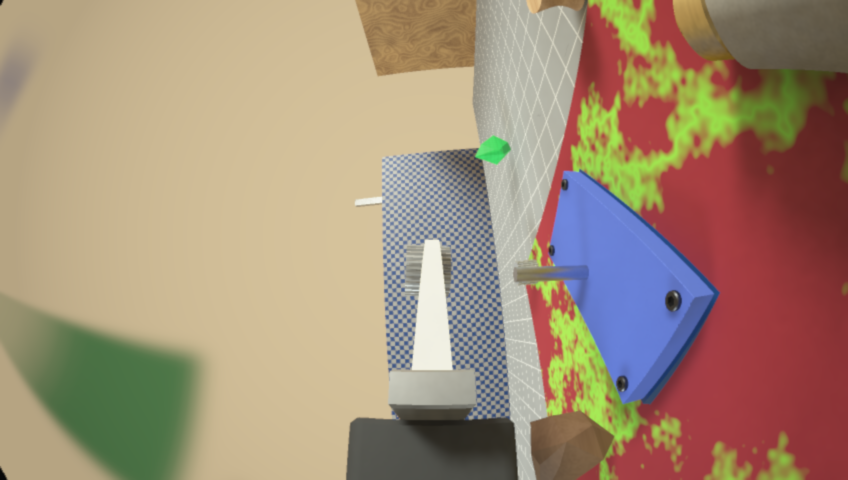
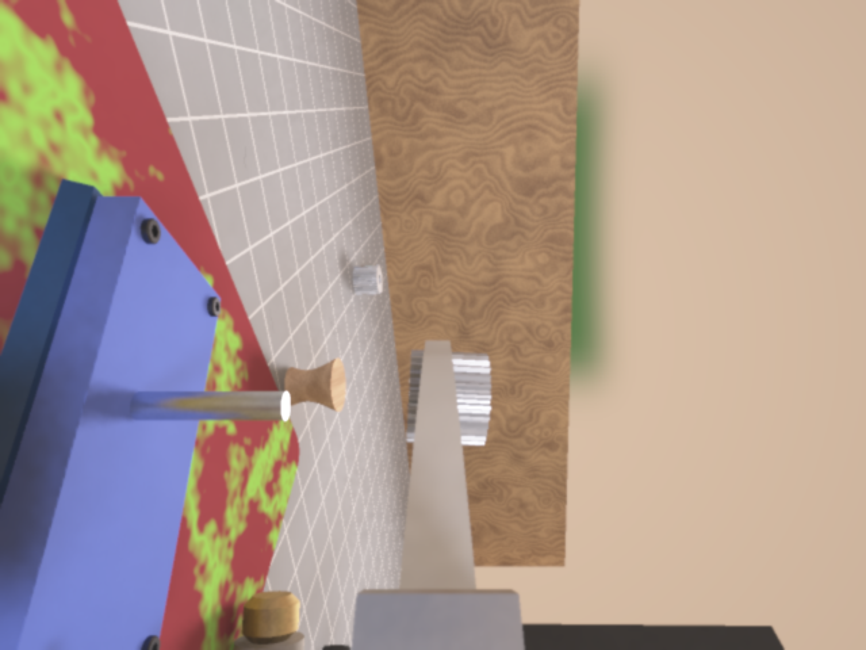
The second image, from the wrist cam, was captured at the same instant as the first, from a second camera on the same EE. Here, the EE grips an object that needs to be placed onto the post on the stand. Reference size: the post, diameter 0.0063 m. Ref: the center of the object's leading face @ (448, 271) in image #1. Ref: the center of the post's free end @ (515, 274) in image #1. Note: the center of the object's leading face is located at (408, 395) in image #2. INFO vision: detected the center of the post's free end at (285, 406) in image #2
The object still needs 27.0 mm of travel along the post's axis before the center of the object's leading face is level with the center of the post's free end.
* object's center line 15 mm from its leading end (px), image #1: (410, 270)
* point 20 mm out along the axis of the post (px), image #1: (466, 275)
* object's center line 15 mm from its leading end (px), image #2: (475, 398)
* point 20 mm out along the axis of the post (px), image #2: (376, 406)
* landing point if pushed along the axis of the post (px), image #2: (287, 395)
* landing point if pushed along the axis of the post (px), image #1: (513, 270)
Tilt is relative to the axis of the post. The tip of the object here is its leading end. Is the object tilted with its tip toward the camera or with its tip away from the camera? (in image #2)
It's tilted 3° with its tip toward the camera.
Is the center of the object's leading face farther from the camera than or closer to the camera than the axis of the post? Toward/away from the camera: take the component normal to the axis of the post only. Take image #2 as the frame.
farther
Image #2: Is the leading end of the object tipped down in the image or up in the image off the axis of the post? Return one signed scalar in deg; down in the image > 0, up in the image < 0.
-3
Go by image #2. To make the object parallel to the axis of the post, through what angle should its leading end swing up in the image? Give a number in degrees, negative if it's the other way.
-3
